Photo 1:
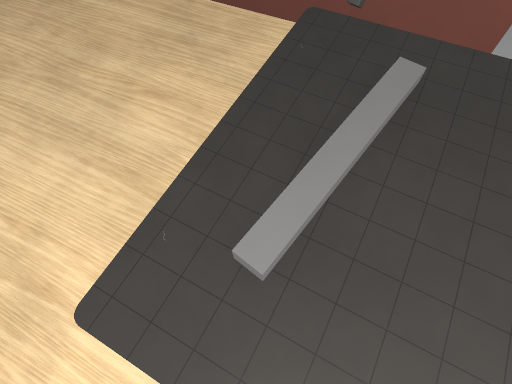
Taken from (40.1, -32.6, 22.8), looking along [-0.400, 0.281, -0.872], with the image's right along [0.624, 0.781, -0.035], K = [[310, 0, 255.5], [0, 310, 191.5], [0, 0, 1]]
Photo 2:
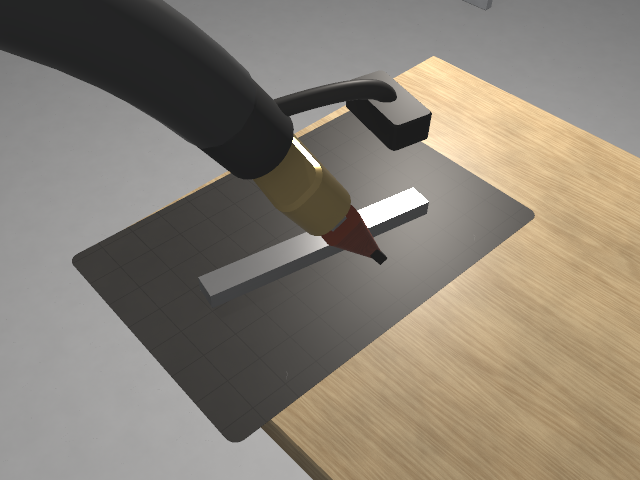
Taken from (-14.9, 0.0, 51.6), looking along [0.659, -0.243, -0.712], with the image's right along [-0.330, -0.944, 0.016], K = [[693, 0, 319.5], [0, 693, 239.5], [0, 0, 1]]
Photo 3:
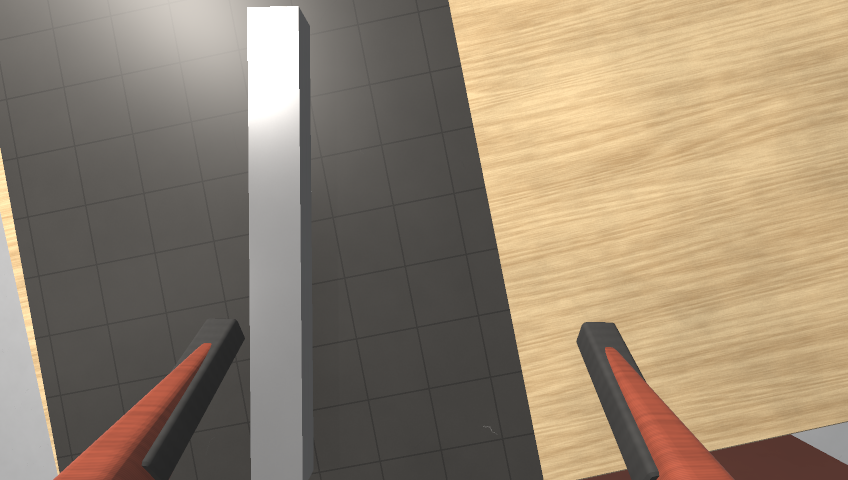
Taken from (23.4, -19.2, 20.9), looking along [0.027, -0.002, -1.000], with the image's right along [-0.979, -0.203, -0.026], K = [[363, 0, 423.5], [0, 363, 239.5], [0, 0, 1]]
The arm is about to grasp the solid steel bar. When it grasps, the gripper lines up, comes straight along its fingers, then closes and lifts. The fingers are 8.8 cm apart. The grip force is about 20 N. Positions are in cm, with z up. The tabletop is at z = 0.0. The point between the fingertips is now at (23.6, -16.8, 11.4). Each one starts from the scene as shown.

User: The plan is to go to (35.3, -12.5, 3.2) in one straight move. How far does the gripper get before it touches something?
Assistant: All the way

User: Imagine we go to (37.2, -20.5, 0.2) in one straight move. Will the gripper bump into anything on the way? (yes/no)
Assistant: yes

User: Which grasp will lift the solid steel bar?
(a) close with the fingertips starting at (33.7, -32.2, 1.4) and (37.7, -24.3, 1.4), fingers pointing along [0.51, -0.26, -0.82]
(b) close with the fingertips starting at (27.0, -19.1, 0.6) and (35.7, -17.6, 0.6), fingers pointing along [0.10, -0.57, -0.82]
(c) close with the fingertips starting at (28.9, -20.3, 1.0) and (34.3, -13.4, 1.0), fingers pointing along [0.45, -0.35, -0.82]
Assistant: (b)

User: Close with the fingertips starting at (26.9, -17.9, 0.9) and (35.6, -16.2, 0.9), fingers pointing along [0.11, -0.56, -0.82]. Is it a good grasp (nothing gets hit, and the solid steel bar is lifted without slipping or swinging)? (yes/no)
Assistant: yes

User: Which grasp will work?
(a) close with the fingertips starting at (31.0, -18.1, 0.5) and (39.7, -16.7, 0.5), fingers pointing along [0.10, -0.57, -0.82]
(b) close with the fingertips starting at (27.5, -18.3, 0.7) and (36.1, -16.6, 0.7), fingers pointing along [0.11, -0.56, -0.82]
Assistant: (b)

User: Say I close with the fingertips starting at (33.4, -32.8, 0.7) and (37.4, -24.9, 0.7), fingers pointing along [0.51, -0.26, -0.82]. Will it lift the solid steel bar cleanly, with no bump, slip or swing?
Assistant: No
